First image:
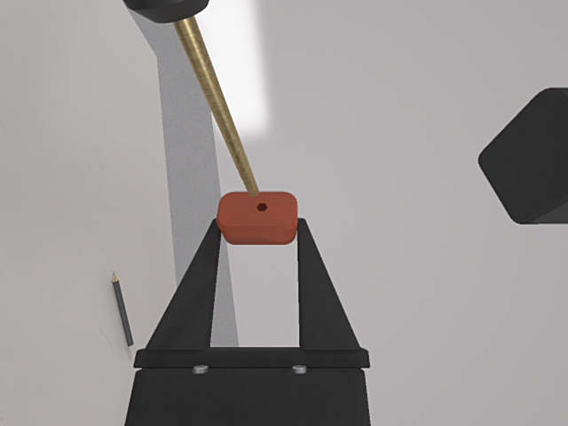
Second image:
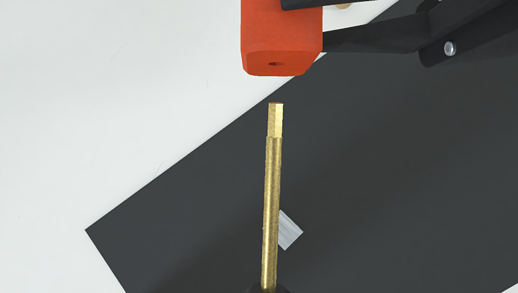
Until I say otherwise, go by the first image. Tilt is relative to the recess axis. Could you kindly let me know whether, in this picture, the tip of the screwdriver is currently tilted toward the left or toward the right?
The tip is tilted toward the right.
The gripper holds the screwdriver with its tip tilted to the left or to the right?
The tip is tilted to the right.
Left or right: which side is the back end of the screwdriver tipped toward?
Left
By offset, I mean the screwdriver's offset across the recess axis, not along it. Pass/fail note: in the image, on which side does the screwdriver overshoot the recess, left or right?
Left
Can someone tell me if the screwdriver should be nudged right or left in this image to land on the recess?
It should be nudged right.
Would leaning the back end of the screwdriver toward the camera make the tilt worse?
No
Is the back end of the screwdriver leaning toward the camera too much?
No
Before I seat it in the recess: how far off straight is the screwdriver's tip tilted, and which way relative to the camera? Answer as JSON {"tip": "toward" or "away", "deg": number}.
{"tip": "toward", "deg": 3}
